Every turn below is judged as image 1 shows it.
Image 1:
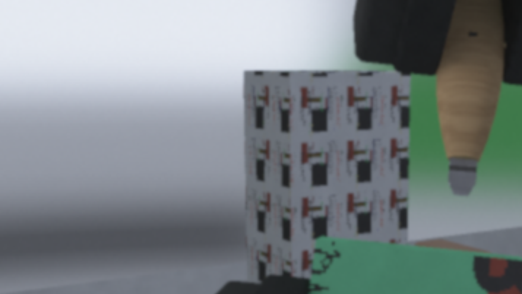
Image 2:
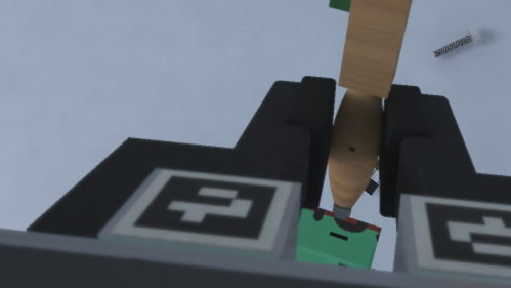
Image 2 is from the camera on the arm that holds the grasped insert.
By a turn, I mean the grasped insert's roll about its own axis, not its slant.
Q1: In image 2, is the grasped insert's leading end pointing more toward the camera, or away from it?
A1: Away
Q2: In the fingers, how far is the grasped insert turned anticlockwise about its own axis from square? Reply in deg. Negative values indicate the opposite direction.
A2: 10.2
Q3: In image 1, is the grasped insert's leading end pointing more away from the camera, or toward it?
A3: Toward
